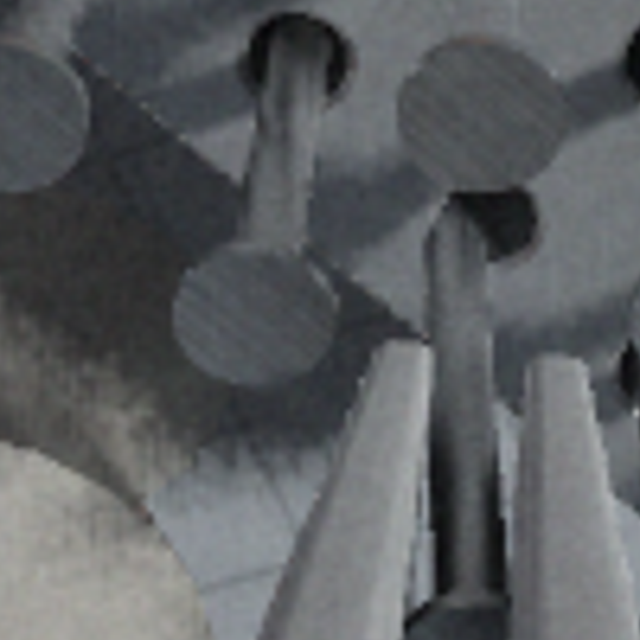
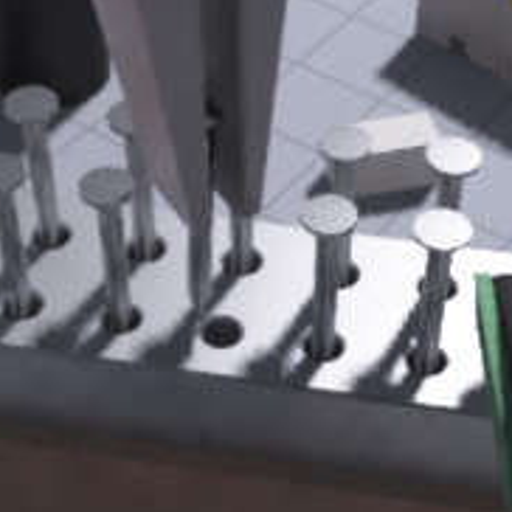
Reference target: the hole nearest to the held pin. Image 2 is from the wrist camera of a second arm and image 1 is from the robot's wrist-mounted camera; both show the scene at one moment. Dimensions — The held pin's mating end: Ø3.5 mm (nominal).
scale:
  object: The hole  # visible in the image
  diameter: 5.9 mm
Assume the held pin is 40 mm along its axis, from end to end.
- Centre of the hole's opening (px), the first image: [487, 225]
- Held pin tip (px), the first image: [451, 199]
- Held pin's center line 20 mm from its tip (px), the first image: [461, 402]
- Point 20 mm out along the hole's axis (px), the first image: [484, 425]
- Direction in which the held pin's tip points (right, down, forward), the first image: [-0.04, -0.49, 0.87]
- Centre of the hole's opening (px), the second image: [221, 331]
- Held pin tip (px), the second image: [199, 319]
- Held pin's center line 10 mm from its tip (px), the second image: [199, 270]
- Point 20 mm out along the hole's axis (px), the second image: [218, 233]
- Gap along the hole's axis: 1.6 mm
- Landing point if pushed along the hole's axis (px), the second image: [199, 326]
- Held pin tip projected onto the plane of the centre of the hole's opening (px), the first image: [451, 185]

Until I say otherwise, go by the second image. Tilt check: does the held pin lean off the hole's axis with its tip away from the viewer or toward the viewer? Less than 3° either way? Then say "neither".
neither

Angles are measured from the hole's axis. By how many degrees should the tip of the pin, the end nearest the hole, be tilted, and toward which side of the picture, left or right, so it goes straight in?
2° to the right

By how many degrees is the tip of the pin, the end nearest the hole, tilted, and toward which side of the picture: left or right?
2° to the left

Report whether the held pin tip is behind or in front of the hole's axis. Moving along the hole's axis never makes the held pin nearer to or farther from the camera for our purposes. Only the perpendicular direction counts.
Behind

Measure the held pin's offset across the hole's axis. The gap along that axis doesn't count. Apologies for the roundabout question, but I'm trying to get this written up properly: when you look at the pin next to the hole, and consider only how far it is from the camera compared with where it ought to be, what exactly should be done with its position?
Move it closer to the camera
